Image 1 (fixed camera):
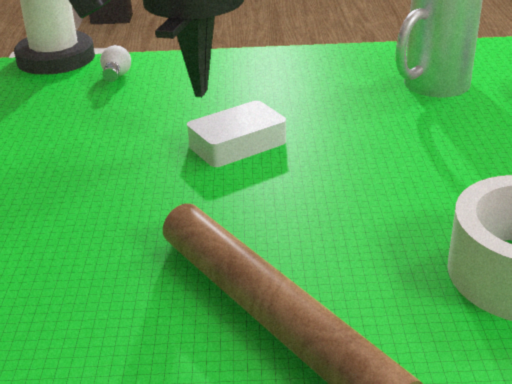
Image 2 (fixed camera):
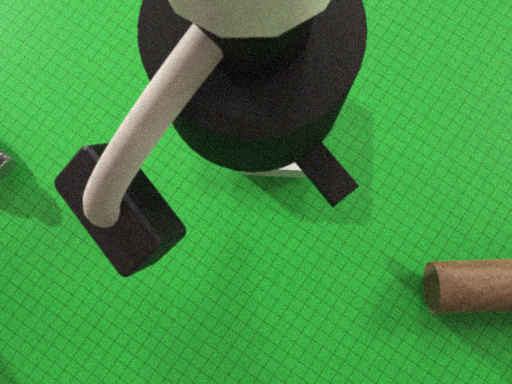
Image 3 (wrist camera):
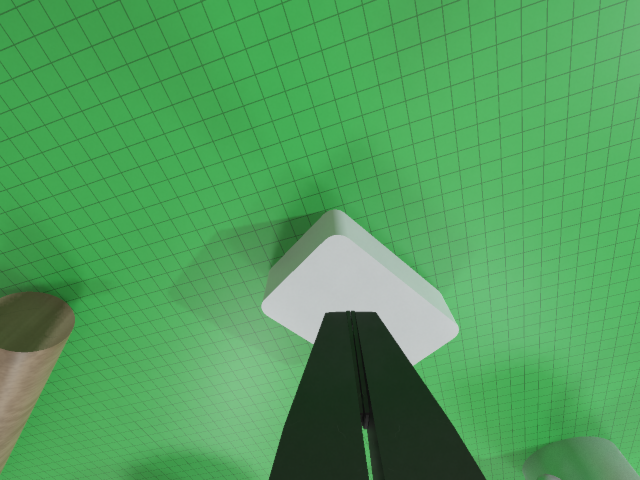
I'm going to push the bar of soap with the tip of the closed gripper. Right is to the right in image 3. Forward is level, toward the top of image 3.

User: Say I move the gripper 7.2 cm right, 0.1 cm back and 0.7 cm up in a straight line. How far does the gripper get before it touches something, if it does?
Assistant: All the way
